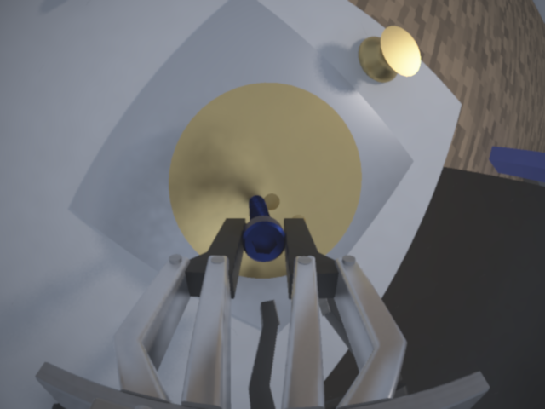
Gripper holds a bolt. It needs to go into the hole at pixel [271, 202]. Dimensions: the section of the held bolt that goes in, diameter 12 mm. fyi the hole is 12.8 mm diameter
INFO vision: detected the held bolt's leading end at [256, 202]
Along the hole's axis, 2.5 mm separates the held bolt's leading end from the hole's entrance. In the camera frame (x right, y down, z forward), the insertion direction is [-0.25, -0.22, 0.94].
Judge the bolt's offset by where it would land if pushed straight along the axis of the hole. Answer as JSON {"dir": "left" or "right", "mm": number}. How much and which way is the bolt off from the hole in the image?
{"dir": "left", "mm": 11}
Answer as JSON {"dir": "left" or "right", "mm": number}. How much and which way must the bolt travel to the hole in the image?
{"dir": "right", "mm": 11}
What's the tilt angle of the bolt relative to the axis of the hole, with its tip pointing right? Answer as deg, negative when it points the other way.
9
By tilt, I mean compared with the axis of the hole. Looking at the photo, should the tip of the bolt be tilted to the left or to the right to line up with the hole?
To the left.
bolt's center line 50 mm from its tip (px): [260, 223]
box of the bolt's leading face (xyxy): [248, 194, 265, 210]
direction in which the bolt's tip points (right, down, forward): [-0.10, -0.22, 0.97]
